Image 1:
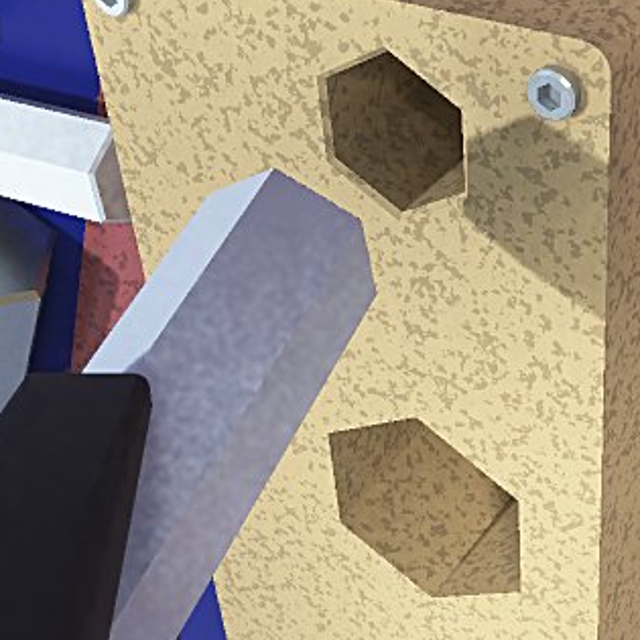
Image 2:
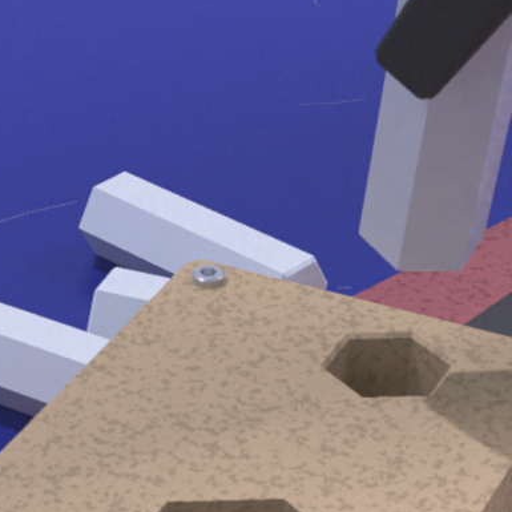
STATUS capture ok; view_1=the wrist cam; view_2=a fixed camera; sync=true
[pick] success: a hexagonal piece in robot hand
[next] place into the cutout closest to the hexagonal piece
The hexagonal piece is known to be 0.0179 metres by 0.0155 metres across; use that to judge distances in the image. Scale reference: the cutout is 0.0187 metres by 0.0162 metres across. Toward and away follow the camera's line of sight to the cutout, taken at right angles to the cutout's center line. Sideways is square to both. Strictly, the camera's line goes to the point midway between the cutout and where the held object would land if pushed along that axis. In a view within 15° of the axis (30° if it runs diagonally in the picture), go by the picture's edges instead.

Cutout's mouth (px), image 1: [392, 137]
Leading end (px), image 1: [296, 239]
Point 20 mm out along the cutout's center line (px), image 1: [281, 236]
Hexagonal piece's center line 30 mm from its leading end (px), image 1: [142, 478]
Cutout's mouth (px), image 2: [388, 363]
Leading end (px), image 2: [420, 238]
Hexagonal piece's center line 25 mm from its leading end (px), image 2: [448, 97]
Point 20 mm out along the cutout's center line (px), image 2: [397, 246]
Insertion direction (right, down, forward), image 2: [0.03, 0.84, 0.55]
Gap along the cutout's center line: 21.5 mm
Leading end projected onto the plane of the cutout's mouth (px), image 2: [410, 364]
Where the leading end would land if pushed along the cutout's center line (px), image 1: [415, 132]
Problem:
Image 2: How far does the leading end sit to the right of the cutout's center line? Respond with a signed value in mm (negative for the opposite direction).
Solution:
3.2
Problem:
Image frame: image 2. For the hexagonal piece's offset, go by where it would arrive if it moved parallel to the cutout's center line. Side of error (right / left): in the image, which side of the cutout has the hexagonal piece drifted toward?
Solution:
Right
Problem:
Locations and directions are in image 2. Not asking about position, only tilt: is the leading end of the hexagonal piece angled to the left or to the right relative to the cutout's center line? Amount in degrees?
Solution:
Left, 5°
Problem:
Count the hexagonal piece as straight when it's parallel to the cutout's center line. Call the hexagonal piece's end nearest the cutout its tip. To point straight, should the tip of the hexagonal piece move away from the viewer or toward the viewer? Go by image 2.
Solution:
toward
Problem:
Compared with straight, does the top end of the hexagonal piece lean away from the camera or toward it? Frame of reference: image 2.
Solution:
toward
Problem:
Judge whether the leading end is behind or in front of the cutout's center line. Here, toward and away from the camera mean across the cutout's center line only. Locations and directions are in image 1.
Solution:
In front
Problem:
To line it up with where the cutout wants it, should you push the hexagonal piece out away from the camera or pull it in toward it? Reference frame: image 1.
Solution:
Push out
